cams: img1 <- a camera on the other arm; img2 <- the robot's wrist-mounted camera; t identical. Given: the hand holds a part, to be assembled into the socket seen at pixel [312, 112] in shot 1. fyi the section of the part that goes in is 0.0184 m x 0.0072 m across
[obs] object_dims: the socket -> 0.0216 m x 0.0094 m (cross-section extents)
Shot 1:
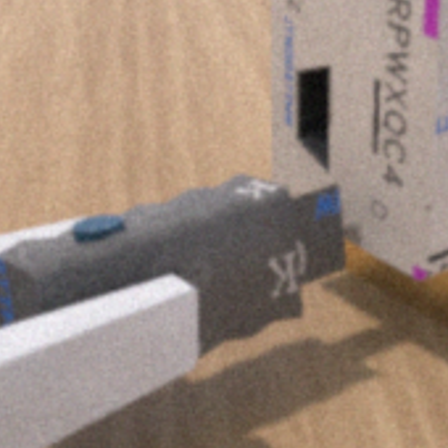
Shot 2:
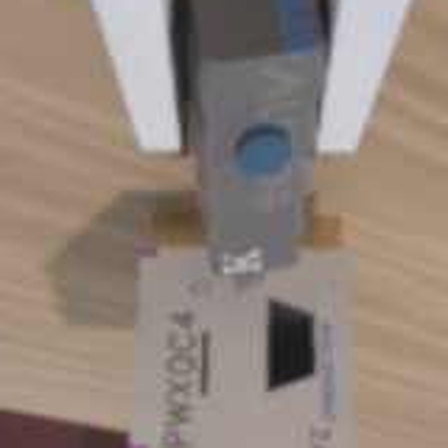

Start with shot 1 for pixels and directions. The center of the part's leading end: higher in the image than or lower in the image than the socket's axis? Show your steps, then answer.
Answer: Tip at (332, 222), socket at (312, 112)
Gap along the axis ≈ 3.2 mm
Pushed straight in, it lands at (344, 218)
Its miss has a component of 110.1 px toward the bottom of the picture
Scale that way ≈ 4.82 px/mm
Offset = 110.1 / 4.82 = 22.8 mm
=> lower

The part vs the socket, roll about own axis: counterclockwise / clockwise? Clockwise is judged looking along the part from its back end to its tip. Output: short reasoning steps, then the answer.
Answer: Across its tip, its midline runs from (328, 182) to (336, 261)
Matched to the socket, that would run from (333, 184) to (331, 259)
So it's rolled about 10° counterclockwise
=> counterclockwise
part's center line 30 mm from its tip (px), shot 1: (212, 265)
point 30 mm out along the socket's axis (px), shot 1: (192, 146)
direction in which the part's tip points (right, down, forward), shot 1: [0.77, -0.21, 0.61]
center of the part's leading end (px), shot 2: (245, 258)
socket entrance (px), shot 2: (291, 344)
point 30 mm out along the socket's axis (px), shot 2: (301, 274)
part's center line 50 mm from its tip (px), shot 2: (248, 92)
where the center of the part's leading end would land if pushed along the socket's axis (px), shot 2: (245, 265)
